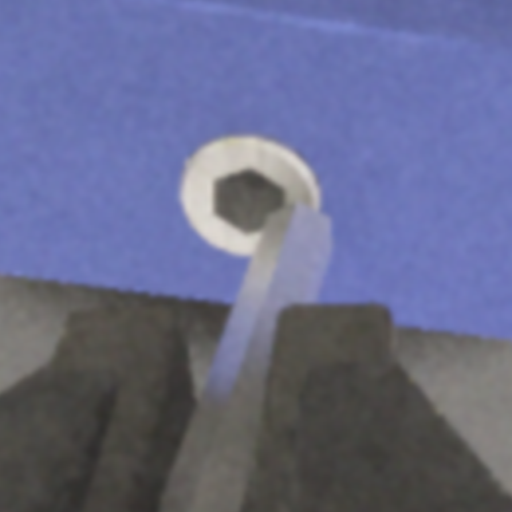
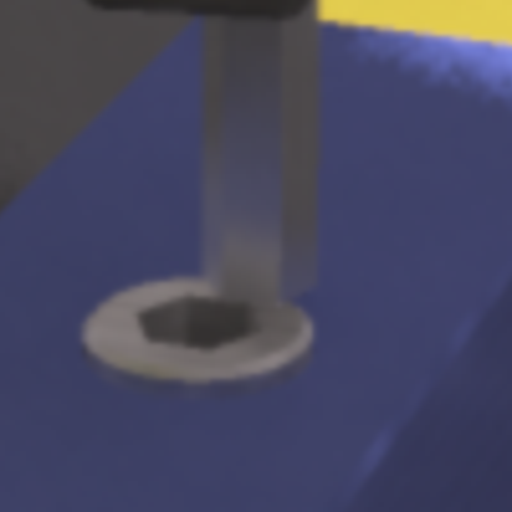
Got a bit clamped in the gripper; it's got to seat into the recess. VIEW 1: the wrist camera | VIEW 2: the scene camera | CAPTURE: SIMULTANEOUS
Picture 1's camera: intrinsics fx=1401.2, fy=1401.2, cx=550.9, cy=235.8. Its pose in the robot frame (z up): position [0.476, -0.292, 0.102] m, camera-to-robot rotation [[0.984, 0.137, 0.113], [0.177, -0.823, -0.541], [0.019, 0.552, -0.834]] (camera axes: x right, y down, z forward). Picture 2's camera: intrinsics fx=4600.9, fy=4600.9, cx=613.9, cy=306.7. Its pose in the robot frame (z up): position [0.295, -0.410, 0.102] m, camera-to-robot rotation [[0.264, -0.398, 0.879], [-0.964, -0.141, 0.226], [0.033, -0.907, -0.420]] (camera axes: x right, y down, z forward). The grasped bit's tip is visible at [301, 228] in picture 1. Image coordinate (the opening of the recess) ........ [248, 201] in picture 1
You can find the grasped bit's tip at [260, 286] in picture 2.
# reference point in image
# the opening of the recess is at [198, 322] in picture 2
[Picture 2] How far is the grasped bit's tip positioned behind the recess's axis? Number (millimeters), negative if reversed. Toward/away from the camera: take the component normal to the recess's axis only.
+3.2
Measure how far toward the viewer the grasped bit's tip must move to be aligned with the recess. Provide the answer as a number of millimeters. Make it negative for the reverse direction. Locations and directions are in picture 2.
+3.2
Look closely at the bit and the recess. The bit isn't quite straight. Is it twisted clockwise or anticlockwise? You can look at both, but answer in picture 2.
anticlockwise
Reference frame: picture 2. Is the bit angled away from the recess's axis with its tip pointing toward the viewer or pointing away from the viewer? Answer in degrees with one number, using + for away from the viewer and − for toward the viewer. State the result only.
+3
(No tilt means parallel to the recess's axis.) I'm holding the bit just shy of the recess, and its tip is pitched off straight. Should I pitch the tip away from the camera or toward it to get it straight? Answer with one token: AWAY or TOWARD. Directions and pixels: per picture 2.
TOWARD
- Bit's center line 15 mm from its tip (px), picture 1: [256, 362]
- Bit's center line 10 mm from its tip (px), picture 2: [261, 81]
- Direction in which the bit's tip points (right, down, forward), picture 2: [-0.04, 0.88, 0.47]
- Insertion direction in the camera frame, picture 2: [-0.03, 0.91, 0.42]
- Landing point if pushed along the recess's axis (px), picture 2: [260, 291]
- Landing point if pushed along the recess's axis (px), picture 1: [302, 226]
